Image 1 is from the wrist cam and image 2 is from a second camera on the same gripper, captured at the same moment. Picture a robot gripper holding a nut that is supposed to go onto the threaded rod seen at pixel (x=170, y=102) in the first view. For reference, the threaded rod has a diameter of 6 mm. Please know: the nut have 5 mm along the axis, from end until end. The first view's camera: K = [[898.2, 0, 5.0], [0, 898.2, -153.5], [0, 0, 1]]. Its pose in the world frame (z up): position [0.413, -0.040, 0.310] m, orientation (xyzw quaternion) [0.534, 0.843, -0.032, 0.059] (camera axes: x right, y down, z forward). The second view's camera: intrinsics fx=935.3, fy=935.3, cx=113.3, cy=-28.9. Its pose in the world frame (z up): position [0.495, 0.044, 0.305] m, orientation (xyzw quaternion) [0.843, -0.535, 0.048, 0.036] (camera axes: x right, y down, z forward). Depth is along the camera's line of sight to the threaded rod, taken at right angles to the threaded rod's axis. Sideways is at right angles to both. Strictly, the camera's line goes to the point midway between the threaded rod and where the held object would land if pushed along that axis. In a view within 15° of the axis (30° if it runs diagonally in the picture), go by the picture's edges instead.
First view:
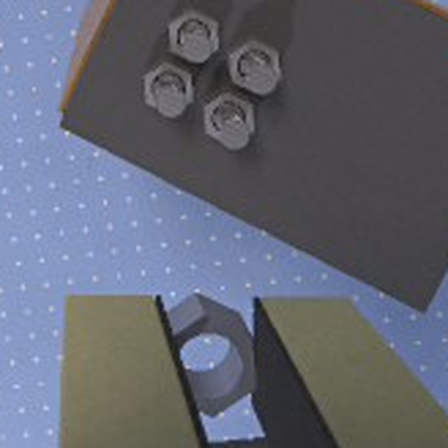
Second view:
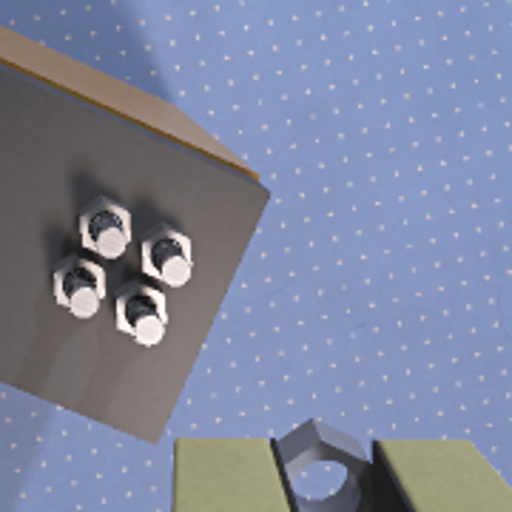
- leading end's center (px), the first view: [199, 339]
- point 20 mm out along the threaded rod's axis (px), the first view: [176, 136]
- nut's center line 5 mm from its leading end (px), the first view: [208, 365]
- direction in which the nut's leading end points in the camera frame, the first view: [0.01, -0.01, 1.00]
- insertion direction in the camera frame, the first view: [0.13, -0.01, 0.99]
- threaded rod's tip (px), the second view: [176, 271]
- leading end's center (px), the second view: [315, 467]
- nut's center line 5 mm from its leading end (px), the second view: [325, 493]
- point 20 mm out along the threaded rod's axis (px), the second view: [198, 310]
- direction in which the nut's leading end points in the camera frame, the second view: [0.01, -0.01, 1.00]
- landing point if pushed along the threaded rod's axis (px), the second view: [179, 249]
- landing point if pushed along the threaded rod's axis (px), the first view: [167, 123]
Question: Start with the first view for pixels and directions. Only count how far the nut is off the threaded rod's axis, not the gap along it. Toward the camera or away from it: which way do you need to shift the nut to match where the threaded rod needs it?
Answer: Toward
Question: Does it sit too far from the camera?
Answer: Yes.
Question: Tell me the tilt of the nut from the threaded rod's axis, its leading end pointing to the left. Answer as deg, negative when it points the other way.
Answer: +7
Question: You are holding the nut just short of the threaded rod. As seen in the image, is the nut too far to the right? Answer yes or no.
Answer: No
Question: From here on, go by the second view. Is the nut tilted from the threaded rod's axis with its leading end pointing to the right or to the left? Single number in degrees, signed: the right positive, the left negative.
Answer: +6
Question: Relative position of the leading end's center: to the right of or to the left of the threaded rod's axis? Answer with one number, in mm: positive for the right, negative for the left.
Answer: +2.7
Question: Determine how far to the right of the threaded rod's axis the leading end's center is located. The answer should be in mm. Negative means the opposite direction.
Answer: +2.7
